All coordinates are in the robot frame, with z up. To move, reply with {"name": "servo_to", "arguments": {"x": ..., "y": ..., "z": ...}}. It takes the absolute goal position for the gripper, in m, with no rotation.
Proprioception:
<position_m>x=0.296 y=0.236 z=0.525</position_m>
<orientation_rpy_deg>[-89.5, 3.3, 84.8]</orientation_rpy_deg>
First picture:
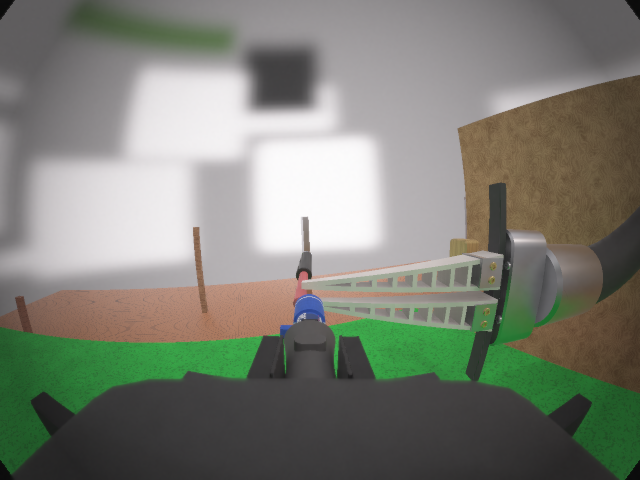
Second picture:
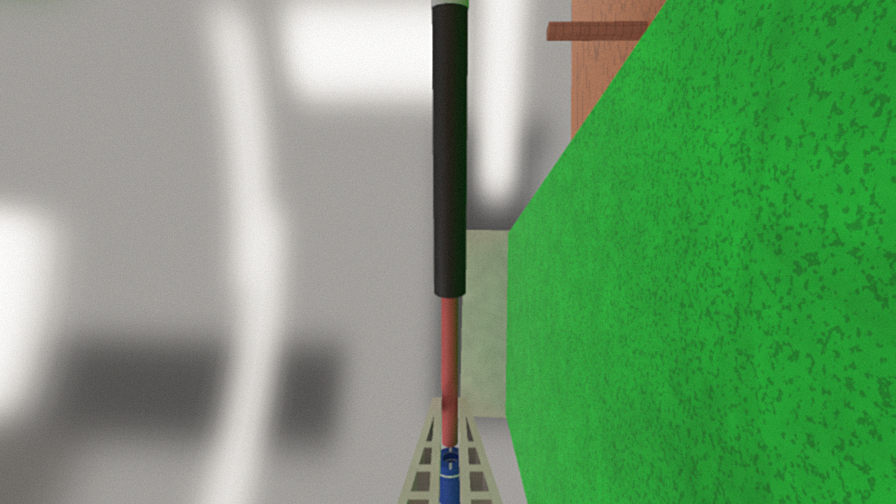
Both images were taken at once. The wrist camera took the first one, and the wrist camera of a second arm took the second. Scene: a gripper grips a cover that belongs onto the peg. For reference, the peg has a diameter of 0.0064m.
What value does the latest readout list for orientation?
[-89.5, 3.3, 84.8]
